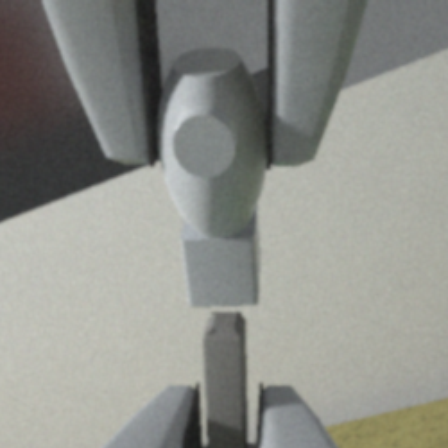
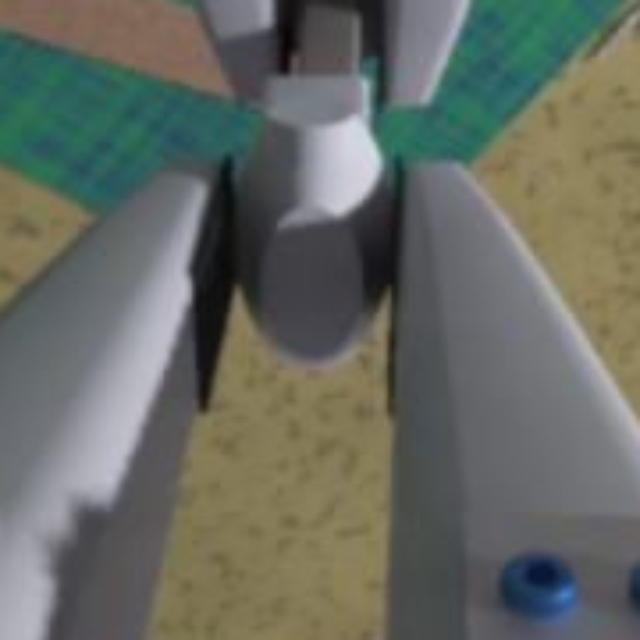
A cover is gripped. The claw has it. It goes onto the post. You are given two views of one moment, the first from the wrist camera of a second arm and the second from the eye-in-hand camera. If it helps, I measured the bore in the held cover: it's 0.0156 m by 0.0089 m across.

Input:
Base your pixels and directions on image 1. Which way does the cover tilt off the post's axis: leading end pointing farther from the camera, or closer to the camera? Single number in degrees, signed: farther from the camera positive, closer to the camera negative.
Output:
+14
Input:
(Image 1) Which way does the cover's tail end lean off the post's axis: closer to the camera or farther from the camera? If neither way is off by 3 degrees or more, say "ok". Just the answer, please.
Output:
Closer
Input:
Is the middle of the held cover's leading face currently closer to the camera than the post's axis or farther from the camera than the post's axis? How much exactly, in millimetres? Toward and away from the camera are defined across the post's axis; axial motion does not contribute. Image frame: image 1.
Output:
Closer, 3.9 mm
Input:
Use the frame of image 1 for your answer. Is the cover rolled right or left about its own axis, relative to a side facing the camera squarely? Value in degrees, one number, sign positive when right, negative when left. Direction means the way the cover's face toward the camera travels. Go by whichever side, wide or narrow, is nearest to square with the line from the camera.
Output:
-6
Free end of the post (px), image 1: (224, 319)
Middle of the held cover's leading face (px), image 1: (226, 281)
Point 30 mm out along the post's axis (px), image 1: (219, 174)
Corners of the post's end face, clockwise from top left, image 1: (211, 310), (241, 310), (238, 329), (206, 329)
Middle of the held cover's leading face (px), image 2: (316, 146)
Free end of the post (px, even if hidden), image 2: (326, 130)
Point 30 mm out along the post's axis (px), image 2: (317, 264)
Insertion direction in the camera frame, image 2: [0.01, -0.65, 0.76]
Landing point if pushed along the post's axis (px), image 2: (319, 108)
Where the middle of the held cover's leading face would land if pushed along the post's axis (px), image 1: (227, 325)
